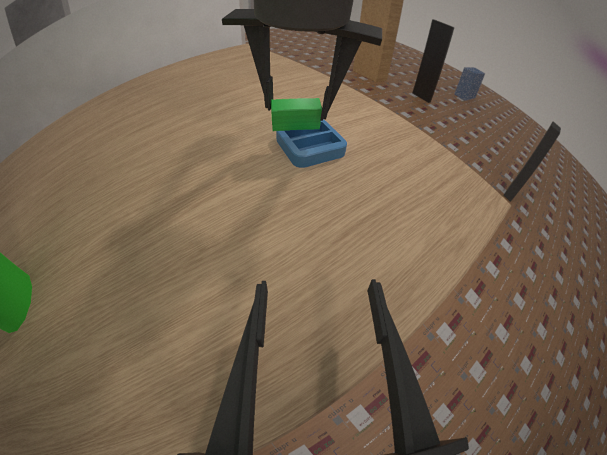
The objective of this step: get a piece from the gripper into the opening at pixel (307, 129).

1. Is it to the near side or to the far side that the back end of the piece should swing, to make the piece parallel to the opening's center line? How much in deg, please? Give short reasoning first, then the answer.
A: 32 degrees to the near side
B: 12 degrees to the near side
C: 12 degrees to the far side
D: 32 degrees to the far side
If it were straight, the piece would be seen about 58° from end-on
It's seen about 46° from end-on
Its back end leans 58 - 46 = 12° to the near side, so its bottom points to the far side
Answer: C
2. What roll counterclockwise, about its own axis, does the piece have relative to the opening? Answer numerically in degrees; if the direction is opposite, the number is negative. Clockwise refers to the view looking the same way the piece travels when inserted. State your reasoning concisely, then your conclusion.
Across its bottom, its midline runs from (272, 125) to (317, 123)
Matched to the opening, that would run from (274, 130) to (315, 119)
So it's rolled about 18° clockwise
Answer: -18
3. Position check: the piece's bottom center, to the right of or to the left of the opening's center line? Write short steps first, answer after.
Bottom at (295, 124), opening at (307, 129)
Gap along the axis ≈ 13.5 mm
Pushed straight in, it lands at (294, 135)
Its miss has a component of 12.0 px left
Scale that way ≈ 1.0 px/mm
Offset = 12.0 / 1.0 = 12.0 mm
Answer: left
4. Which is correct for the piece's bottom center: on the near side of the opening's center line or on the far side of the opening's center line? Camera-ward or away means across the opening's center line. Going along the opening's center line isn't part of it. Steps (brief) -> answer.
Bottom at (295, 124), opening at (307, 129)
Gap along the axis ≈ 13.5 mm
Pushed straight in, it lands at (294, 135)
Its miss has a component of 6.6 px to the near side
Scale that way ≈ 0.54 px/mm
Offset = 6.6 / 0.54 = 12.2 mm
Answer: near side
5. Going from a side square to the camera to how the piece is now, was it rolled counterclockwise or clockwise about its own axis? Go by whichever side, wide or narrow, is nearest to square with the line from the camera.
counterclockwise
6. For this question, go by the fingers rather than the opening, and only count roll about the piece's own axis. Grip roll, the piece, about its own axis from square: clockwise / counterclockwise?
counterclockwise
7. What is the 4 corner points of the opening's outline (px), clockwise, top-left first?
(283, 130), (322, 121), (330, 130), (290, 139)
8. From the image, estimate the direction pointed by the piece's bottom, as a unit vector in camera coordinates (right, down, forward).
[-0.04, 0.39, 0.92]
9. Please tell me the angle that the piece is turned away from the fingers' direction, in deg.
0
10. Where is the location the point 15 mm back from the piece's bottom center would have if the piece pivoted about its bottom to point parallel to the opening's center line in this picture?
(295, 110)
